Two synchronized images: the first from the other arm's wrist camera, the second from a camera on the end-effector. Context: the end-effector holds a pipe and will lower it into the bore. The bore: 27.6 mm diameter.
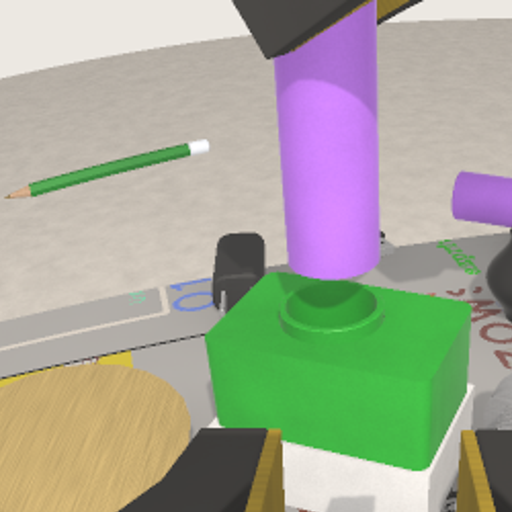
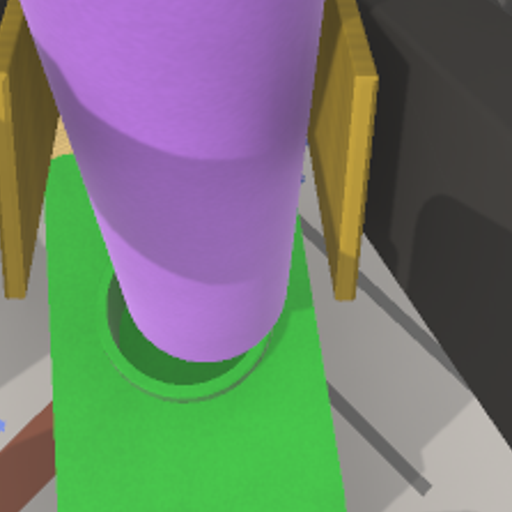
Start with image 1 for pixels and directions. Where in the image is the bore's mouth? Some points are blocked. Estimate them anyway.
(331, 303)

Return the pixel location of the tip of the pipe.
(333, 258)

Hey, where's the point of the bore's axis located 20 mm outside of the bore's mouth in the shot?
(328, 243)

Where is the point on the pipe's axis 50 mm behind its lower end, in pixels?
(326, 94)

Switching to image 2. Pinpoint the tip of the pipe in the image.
(205, 277)

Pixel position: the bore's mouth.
(184, 303)

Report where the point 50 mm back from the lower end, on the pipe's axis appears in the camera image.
(193, 164)

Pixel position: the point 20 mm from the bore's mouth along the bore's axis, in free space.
(178, 270)

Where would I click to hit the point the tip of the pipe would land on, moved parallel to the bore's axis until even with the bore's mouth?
(207, 298)

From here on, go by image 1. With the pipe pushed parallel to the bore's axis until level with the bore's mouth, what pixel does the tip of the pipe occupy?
(335, 297)

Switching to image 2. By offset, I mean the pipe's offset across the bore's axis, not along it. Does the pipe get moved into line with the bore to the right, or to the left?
left

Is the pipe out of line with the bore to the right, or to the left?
right

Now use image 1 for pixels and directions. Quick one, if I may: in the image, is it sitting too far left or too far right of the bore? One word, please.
right

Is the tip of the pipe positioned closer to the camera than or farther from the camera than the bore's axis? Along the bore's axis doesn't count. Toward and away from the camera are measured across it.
Farther

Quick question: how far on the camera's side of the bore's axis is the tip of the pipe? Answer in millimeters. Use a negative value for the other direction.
-3.8
